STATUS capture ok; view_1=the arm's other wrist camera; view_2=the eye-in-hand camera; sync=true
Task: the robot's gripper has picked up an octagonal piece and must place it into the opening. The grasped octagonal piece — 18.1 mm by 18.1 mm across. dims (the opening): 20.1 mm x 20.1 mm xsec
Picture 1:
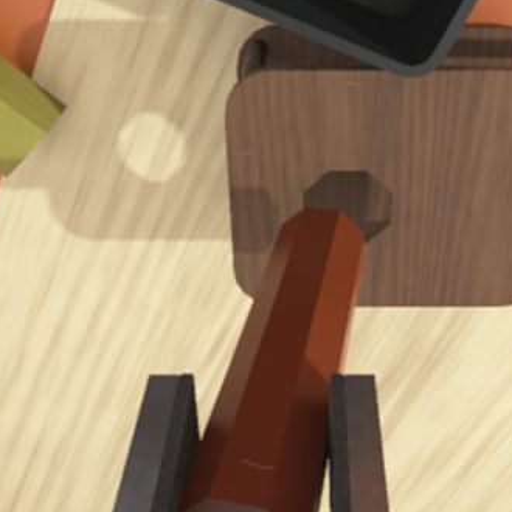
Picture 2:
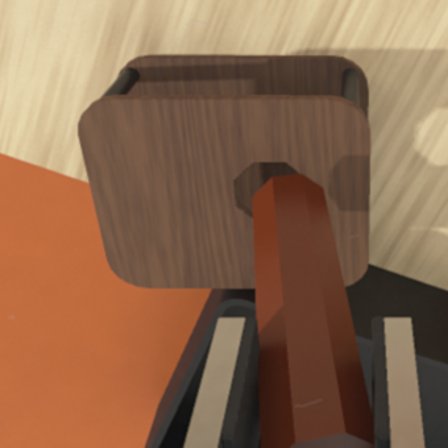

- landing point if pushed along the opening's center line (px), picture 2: (292, 184)
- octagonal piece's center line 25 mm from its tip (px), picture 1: (299, 328)
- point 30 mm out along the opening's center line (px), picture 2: (253, 279)
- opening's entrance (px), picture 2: (272, 193)
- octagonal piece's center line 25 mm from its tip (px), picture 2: (298, 279)

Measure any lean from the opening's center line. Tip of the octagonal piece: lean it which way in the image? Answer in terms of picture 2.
Right

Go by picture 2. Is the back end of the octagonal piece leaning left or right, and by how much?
Right, 11°
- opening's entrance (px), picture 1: (346, 209)
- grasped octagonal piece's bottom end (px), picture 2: (288, 203)

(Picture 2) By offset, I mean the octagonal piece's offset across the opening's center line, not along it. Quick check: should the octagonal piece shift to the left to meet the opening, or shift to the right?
It should shift to the left.

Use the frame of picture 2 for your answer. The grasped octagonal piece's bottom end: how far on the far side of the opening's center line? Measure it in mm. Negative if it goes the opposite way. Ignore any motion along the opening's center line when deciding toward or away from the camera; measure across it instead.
-4.1

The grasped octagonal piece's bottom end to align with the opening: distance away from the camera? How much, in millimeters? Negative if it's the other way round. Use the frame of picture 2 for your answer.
4.1
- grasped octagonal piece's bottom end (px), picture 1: (322, 243)
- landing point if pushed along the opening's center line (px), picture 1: (321, 220)
